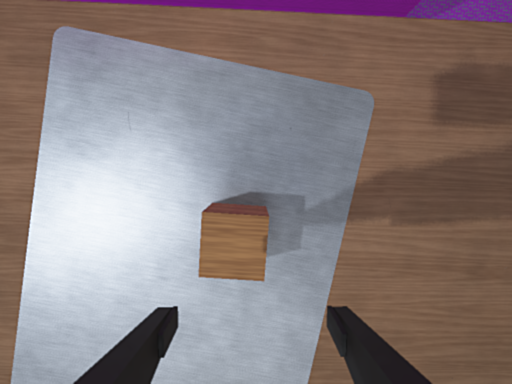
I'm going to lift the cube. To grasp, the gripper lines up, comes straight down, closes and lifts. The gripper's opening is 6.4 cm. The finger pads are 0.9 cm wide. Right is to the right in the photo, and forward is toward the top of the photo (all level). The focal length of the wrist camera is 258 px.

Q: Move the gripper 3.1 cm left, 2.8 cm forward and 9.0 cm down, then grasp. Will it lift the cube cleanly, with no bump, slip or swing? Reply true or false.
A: false

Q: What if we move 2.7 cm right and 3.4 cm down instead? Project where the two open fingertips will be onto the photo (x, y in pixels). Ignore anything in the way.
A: (243, 281) and (356, 280)

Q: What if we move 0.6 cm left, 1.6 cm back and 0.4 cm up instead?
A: (163, 357) and (314, 356)

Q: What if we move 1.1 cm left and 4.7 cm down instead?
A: (182, 272) and (286, 272)

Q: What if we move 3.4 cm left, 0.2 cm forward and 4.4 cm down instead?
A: (143, 270) and (249, 270)
